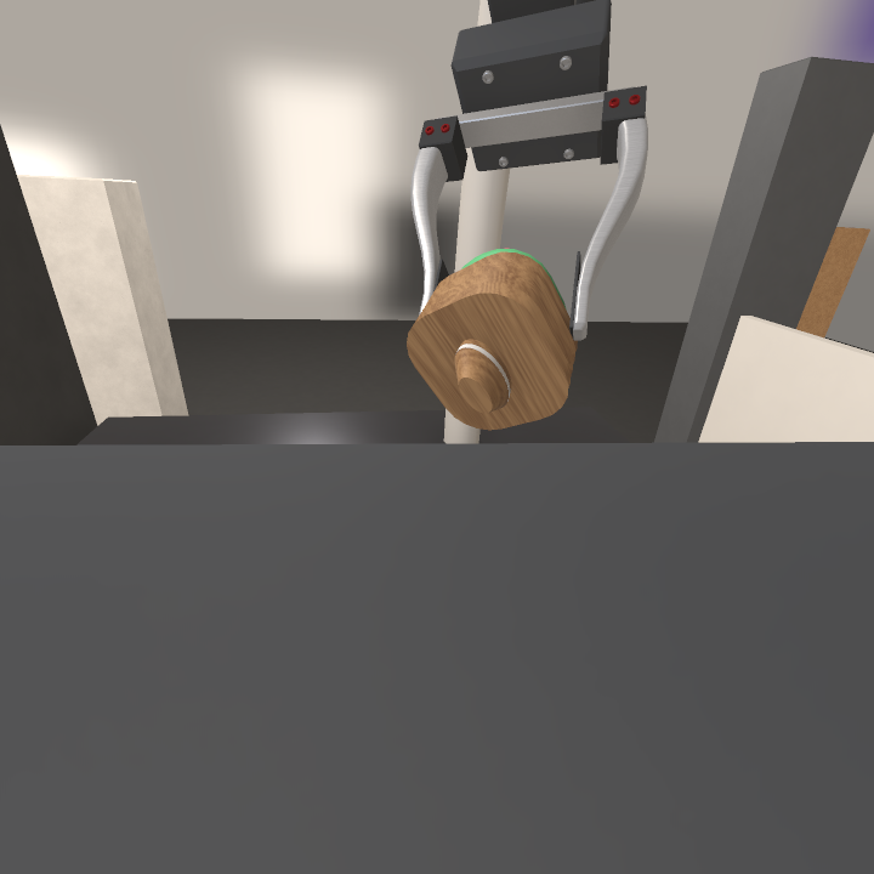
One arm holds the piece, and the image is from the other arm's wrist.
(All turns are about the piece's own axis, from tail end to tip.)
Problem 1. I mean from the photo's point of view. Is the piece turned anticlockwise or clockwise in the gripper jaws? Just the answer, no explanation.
Anticlockwise

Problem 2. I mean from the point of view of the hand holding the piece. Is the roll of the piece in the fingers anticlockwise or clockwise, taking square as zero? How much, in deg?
24° clockwise
